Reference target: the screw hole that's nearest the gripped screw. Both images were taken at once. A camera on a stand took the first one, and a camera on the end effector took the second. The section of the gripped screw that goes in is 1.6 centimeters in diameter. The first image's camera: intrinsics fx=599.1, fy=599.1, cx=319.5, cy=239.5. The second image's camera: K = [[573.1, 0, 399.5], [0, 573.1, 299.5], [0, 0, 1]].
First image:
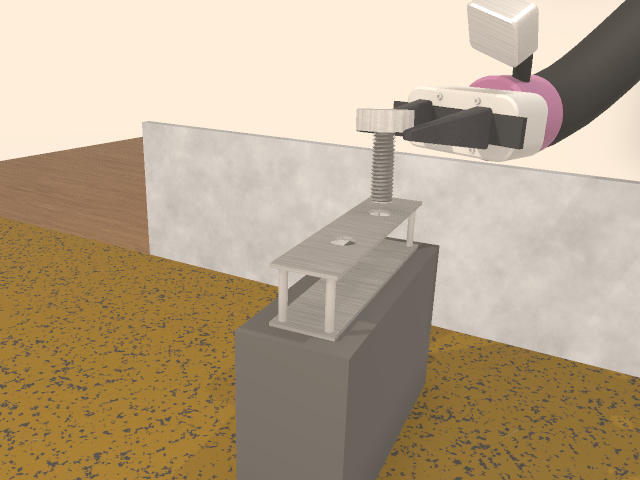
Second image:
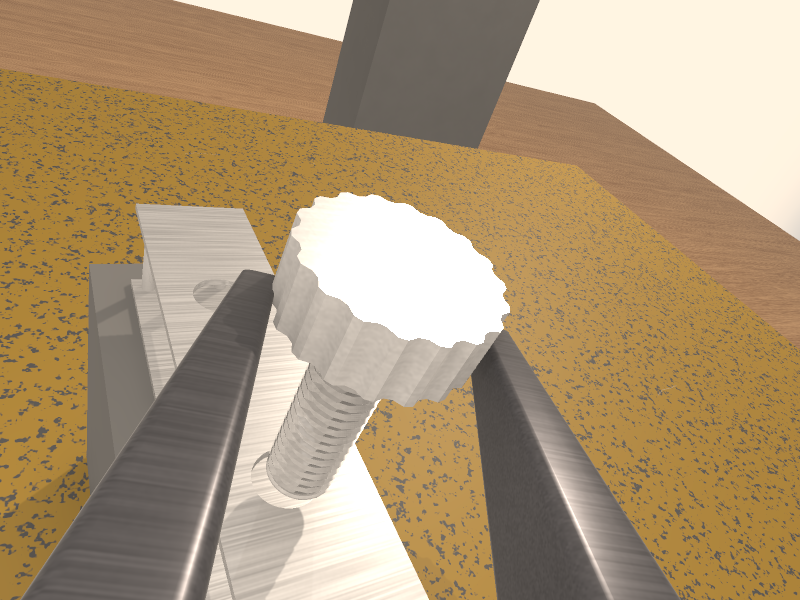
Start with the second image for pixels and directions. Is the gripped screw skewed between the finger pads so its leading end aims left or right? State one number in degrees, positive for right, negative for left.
-4
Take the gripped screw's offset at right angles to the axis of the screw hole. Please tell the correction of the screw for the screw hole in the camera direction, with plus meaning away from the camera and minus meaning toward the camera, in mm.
+2.3 mm
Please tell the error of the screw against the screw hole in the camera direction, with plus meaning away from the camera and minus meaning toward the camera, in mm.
-2.3 mm
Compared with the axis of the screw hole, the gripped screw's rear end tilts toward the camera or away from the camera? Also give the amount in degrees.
toward, 2 degrees
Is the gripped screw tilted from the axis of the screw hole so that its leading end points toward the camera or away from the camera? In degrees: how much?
away, 2 degrees
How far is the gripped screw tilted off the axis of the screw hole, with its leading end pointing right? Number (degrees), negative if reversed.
-5
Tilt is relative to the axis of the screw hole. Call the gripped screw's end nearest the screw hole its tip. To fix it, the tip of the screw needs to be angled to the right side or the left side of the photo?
It needs to be angled to the right side.
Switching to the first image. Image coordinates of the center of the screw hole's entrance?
(379, 212)
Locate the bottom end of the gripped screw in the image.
(381, 202)
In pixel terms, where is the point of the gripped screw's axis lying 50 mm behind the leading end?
(384, 128)
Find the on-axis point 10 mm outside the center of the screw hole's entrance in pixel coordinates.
(380, 198)
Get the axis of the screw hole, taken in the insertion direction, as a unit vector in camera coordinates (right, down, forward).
[-0.03, 0.95, 0.32]
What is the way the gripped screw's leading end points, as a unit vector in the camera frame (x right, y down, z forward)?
[-0.02, 0.97, 0.23]
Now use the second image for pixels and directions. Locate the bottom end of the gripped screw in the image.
(299, 469)
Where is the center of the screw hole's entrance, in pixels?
(286, 476)
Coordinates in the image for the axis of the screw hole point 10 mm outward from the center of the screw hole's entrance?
(295, 450)
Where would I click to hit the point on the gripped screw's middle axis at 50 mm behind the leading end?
(379, 313)
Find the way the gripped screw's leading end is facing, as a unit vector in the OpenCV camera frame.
[-0.38, 0.72, 0.58]
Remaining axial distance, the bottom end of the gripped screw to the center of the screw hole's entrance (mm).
6.8 mm
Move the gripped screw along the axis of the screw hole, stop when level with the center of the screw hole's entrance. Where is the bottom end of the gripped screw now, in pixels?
(293, 487)
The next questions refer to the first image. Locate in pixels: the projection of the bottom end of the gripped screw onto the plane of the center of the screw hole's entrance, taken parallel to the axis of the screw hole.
(380, 211)
